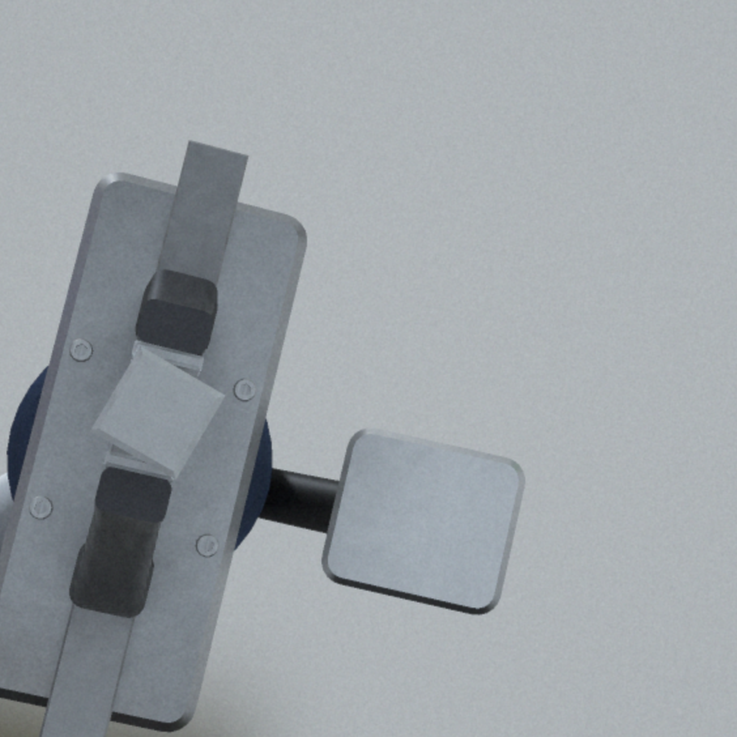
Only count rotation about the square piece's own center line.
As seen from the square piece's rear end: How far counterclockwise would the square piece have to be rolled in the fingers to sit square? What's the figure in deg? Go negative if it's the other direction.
-16.7
